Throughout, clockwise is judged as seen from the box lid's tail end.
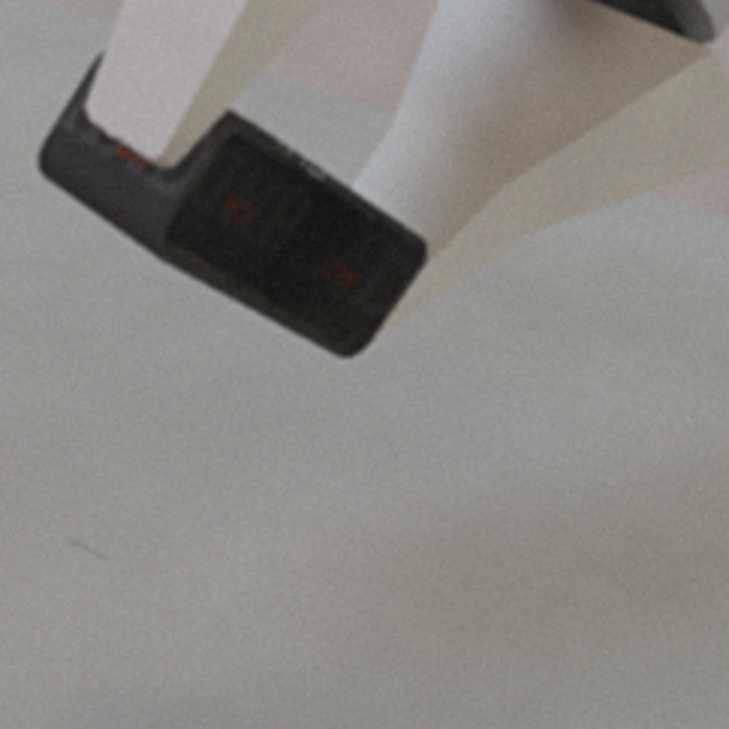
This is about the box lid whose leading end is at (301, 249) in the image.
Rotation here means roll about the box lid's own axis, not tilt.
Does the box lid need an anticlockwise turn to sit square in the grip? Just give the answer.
Yes
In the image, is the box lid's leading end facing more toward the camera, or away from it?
Toward
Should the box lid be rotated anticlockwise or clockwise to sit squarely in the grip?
Anticlockwise
